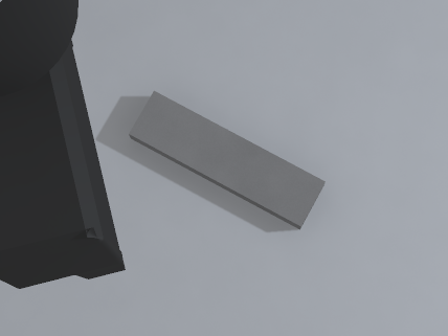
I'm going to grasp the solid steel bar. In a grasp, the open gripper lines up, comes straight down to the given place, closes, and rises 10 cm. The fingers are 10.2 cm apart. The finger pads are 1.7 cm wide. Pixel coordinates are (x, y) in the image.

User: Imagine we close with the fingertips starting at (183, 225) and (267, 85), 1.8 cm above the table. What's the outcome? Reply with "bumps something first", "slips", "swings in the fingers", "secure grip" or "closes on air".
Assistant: closes on air
